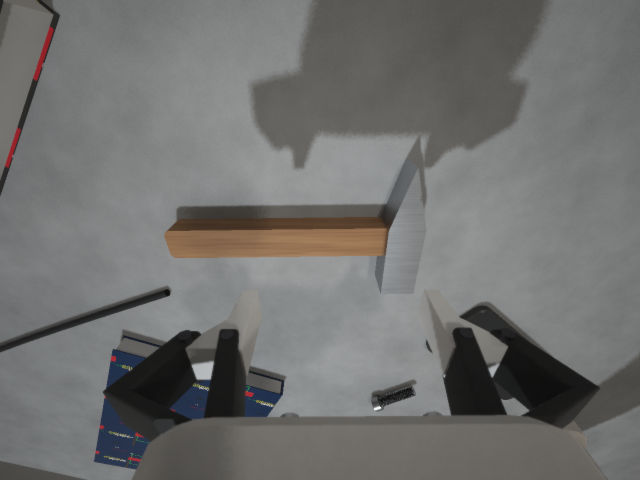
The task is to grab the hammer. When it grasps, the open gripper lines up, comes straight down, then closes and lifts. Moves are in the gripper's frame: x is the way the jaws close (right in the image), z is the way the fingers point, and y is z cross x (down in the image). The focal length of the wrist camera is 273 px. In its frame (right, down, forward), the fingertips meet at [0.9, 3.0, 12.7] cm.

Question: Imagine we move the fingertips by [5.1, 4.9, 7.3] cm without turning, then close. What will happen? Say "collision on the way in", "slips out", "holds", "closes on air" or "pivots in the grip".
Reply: holds

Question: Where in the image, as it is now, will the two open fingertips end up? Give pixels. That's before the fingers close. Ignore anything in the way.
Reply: [348, 285] and [443, 285]

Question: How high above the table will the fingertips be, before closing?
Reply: 1.3 cm

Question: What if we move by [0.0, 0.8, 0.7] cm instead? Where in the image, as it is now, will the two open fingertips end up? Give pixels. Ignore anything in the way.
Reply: [264, 306] and [412, 305]

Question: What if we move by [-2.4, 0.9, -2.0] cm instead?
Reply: [194, 355] and [374, 353]

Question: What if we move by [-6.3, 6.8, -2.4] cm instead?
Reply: [142, 438] and [289, 437]
